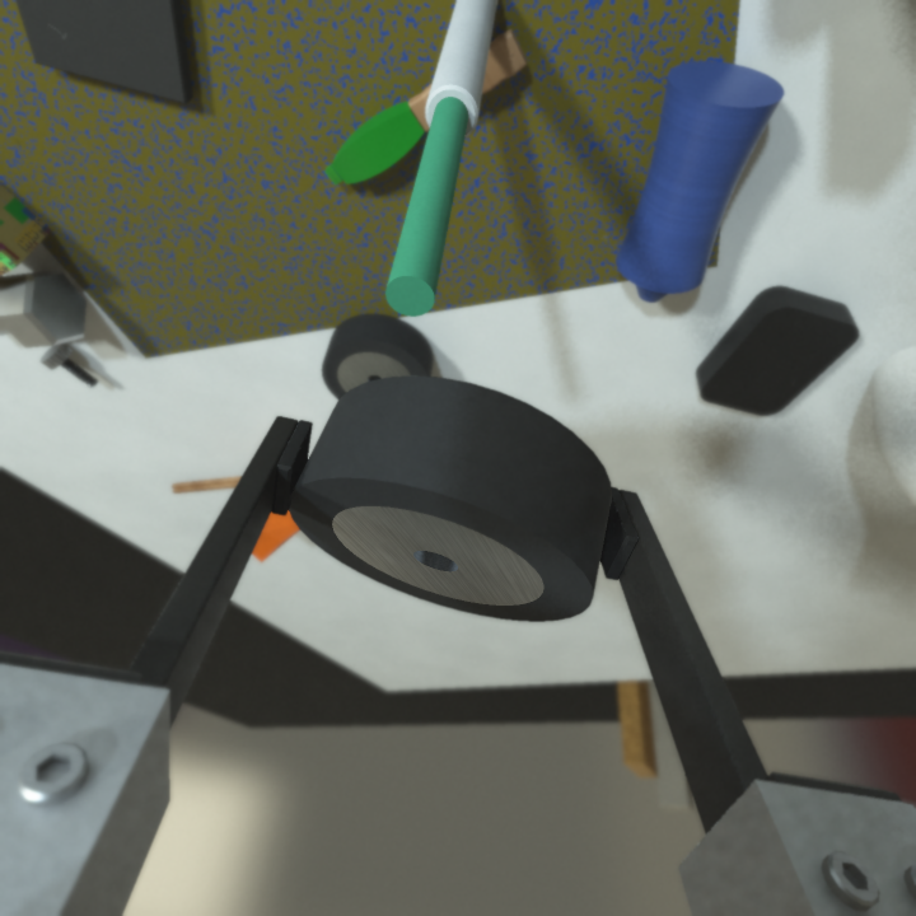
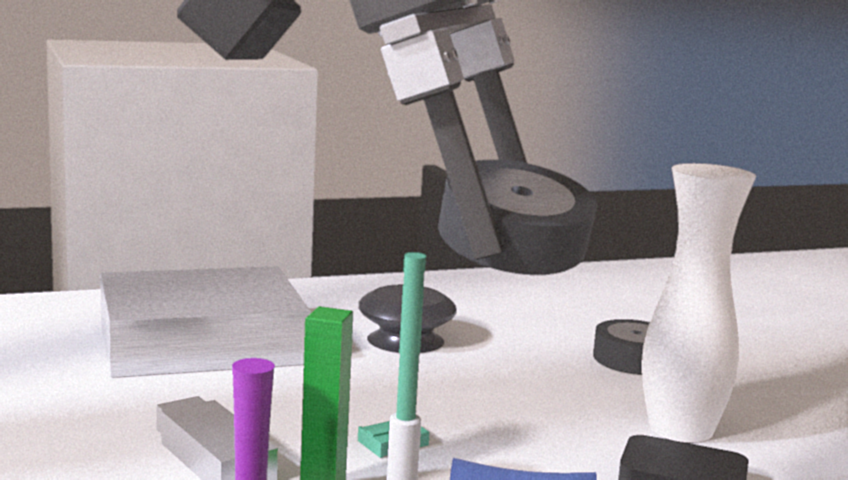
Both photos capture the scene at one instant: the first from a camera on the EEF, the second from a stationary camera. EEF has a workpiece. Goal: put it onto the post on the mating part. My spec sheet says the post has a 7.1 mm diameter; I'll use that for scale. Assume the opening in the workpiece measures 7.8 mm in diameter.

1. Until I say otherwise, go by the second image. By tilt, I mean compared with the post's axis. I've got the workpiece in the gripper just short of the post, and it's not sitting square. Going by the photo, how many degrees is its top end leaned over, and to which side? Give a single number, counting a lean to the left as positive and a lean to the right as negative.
-6°
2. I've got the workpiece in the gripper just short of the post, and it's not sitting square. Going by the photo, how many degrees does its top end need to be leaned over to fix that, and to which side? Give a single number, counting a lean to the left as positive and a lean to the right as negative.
6°
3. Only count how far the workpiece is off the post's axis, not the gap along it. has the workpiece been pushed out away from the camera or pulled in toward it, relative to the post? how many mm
pushed out away from the camera, 8 mm
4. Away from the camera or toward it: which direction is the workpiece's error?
Away from the camera.
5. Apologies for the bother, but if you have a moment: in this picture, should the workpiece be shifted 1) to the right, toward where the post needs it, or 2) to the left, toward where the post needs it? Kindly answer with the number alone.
2
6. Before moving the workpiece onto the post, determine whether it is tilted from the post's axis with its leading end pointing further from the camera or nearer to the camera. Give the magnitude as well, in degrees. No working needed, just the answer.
further, 12 degrees
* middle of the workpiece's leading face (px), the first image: (467, 467)
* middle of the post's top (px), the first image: (410, 296)
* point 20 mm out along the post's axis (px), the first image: (386, 398)
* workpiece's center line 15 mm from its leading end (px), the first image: (442, 541)
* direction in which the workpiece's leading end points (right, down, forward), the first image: [0.29, -0.82, 0.49]
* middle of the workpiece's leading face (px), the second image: (511, 239)
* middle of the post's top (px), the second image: (415, 255)
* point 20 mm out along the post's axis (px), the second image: (418, 198)
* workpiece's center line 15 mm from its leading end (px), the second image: (520, 200)
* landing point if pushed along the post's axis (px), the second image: (510, 255)
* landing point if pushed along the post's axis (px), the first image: (469, 441)
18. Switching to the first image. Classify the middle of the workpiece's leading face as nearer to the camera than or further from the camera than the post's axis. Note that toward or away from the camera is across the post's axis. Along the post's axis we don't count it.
further
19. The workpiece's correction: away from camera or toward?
Toward the camera.
